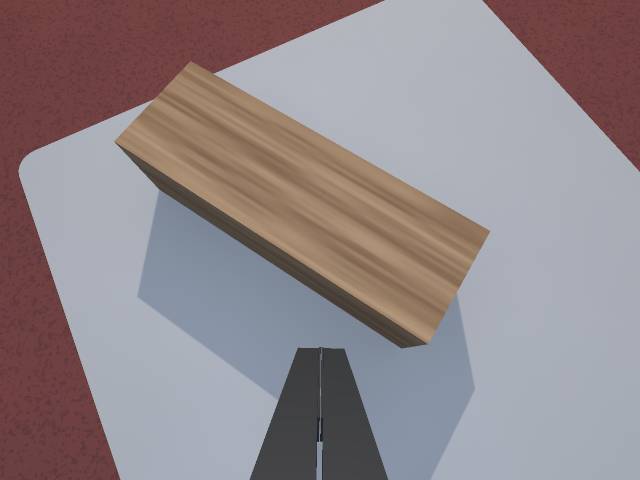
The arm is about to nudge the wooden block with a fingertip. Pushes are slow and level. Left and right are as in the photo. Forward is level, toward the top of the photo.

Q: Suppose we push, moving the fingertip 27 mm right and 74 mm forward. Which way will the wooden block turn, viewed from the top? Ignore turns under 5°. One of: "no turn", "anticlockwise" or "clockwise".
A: anticlockwise

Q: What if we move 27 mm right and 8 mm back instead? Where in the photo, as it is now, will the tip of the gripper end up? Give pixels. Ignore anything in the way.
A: [400, 383]

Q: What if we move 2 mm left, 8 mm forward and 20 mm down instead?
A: [317, 338]

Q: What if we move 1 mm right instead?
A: [324, 358]
